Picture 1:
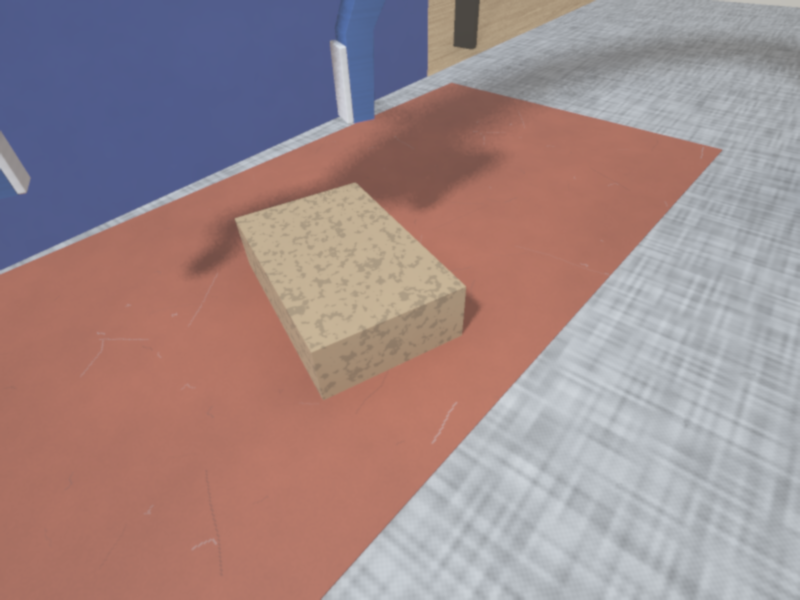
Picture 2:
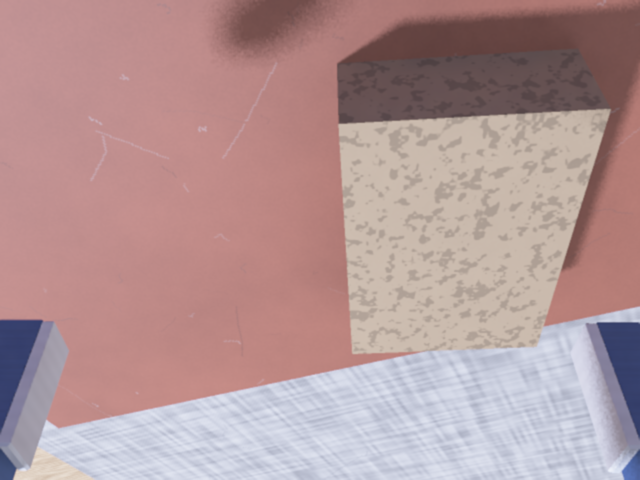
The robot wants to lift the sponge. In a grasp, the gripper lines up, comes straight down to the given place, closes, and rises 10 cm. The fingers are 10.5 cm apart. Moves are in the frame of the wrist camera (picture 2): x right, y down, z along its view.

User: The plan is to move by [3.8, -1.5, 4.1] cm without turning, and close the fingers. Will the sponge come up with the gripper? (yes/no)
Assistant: no

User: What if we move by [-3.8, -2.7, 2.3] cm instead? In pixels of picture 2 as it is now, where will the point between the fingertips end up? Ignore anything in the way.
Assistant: [160, 210]

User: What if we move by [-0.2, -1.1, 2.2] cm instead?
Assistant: [310, 277]

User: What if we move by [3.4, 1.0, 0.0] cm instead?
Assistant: [485, 383]

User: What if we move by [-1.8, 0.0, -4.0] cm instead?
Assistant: [193, 380]

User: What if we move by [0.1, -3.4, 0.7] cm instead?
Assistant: [325, 172]

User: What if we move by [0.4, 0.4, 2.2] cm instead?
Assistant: [335, 337]

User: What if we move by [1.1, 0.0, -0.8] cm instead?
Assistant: [377, 342]
